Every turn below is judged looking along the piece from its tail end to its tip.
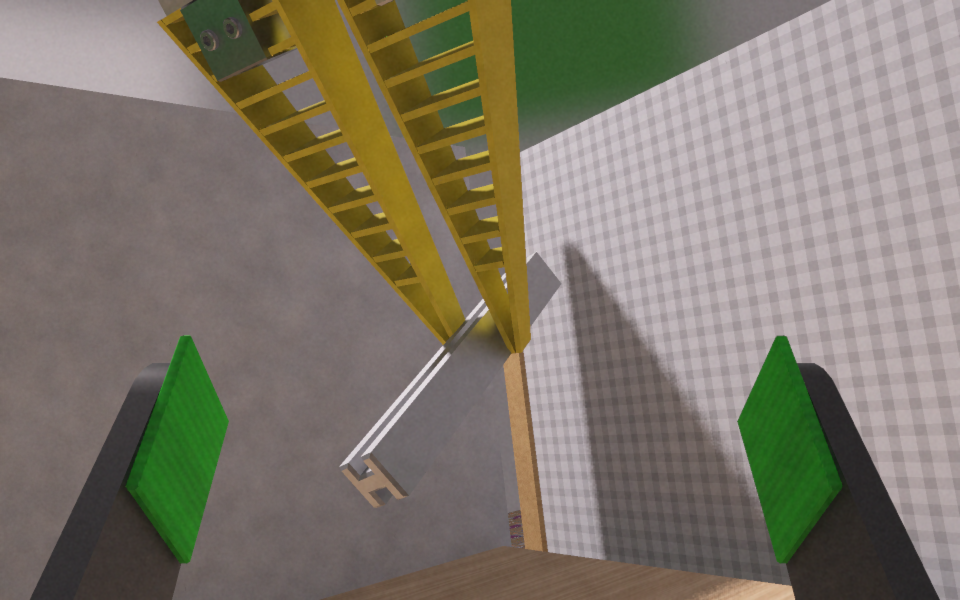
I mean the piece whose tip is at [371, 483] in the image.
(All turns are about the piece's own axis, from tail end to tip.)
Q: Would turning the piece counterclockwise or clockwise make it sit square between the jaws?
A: Counterclockwise

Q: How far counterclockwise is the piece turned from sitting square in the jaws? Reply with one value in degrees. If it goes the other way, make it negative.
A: -19

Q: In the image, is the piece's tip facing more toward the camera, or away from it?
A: Toward
